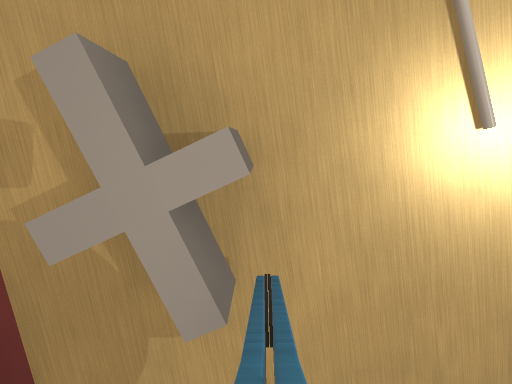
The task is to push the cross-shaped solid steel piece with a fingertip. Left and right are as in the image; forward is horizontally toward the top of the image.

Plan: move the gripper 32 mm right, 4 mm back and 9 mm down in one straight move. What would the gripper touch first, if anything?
Nothing

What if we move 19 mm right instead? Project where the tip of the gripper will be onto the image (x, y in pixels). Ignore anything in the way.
(320, 285)

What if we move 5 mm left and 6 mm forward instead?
(253, 267)

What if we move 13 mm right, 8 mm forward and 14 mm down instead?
(300, 250)
